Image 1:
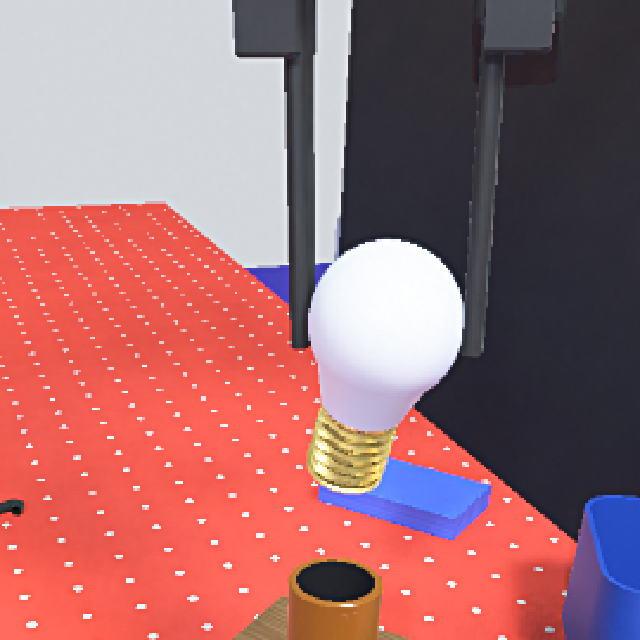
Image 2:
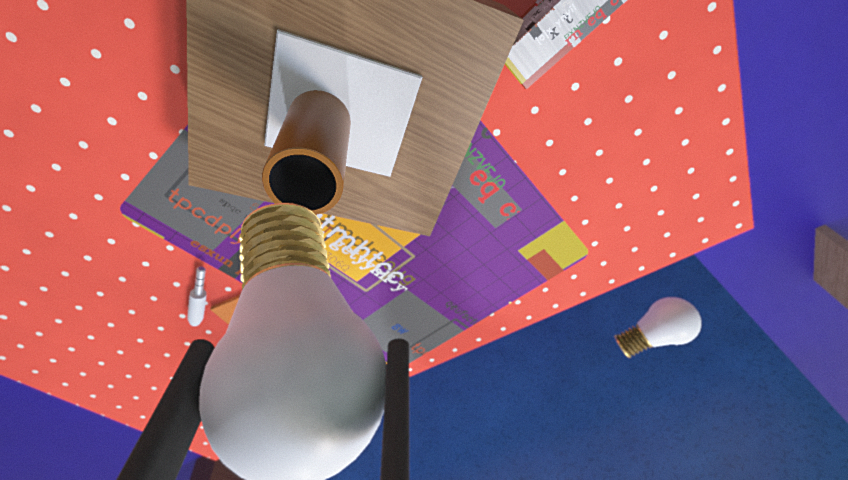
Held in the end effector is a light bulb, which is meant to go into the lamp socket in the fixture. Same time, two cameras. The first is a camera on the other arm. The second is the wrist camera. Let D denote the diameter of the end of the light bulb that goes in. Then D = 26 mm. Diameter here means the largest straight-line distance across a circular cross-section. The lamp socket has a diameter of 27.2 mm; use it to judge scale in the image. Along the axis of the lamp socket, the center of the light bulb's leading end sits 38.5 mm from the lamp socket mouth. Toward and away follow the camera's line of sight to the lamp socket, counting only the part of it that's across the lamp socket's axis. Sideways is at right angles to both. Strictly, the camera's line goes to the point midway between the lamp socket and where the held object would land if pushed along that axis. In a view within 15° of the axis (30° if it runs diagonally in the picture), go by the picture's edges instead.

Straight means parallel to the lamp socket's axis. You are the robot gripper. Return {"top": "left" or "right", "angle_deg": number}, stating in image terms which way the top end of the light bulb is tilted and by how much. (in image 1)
{"top": "right", "angle_deg": 10}
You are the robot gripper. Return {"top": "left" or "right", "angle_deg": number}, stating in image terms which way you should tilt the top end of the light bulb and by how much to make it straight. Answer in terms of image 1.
{"top": "left", "angle_deg": 10}
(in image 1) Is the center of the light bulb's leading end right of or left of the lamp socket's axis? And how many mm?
Right, 0.2 mm
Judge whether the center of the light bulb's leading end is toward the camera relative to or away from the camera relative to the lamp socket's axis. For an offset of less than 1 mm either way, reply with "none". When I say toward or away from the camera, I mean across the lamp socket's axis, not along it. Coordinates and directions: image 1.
Away
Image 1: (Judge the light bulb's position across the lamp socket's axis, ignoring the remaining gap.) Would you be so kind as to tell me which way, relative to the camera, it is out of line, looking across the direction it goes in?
Away from the camera
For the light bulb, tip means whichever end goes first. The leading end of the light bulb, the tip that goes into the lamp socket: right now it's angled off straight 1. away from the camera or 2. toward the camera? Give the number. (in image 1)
1
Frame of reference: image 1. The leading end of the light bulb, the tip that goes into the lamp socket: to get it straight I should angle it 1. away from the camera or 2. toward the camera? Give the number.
2
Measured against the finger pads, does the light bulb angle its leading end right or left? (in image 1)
Left
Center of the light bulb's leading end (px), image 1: [343, 470]
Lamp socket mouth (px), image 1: [335, 580]
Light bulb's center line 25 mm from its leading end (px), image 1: [361, 407]
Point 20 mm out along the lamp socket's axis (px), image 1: [338, 529]
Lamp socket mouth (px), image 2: [303, 184]
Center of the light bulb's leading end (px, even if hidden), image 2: [281, 228]
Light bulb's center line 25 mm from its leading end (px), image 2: [288, 290]
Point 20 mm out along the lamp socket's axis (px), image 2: [295, 211]
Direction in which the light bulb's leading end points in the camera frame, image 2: [-0.29, -0.75, 0.60]
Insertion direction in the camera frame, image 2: [-0.09, -0.63, 0.77]
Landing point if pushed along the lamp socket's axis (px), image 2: [298, 171]
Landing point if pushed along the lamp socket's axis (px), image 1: [336, 571]
